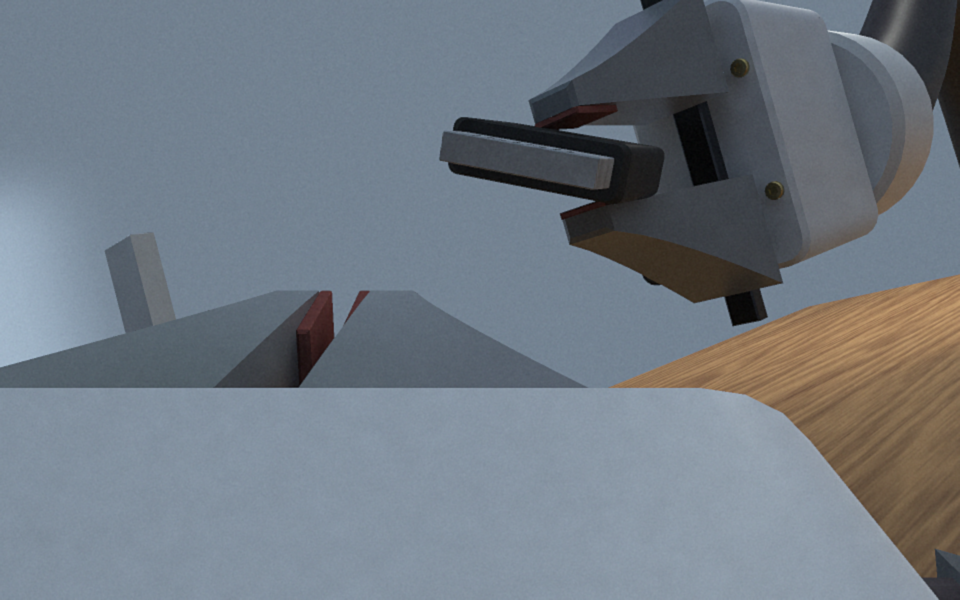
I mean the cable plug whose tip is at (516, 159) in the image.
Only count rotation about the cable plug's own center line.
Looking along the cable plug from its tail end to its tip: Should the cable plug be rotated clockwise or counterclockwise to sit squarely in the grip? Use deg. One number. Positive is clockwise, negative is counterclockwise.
27.6

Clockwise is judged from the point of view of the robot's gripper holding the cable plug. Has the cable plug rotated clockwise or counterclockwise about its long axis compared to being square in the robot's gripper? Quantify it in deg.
27.6 degrees counterclockwise
